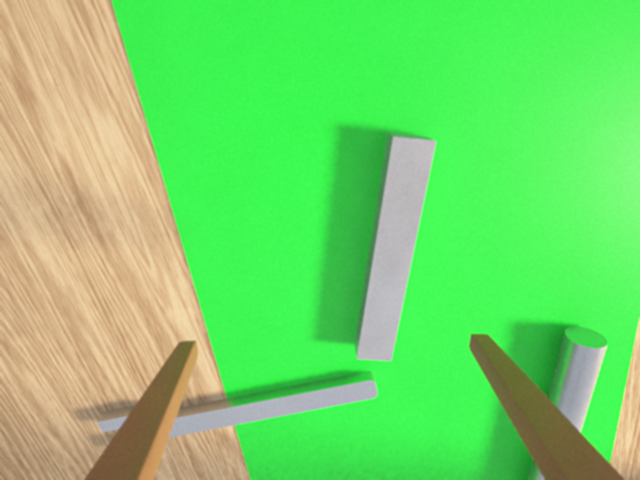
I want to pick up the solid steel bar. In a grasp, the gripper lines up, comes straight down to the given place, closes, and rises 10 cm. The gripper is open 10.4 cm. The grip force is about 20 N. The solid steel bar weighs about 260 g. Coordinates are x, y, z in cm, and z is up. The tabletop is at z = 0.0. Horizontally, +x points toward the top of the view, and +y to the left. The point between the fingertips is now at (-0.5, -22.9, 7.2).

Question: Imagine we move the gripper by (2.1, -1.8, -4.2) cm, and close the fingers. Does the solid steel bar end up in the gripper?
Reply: No.

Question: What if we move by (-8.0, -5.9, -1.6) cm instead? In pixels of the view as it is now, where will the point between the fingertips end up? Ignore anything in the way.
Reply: (449, 454)

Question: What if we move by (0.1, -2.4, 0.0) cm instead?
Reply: (398, 340)

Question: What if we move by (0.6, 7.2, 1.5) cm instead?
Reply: (123, 359)
